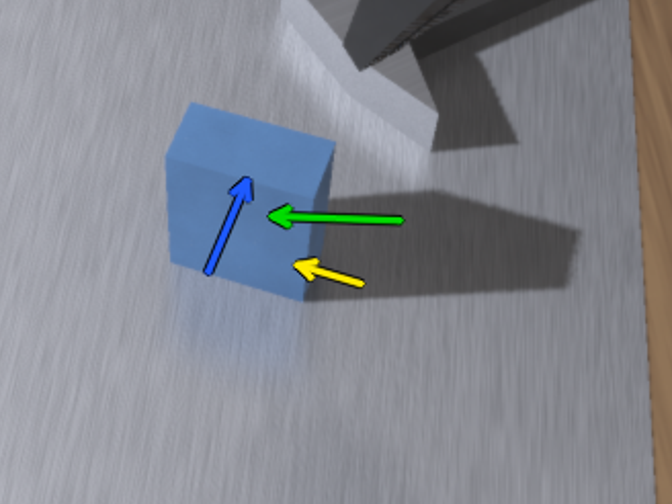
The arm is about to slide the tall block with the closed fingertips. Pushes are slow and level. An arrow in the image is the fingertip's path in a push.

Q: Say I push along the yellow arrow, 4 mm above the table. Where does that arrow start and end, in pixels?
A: From [361, 283] to [297, 265]

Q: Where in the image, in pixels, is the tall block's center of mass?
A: [248, 205]

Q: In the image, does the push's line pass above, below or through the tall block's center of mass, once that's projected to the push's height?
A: Through it

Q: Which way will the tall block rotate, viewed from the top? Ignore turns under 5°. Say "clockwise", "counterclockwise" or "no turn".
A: no turn
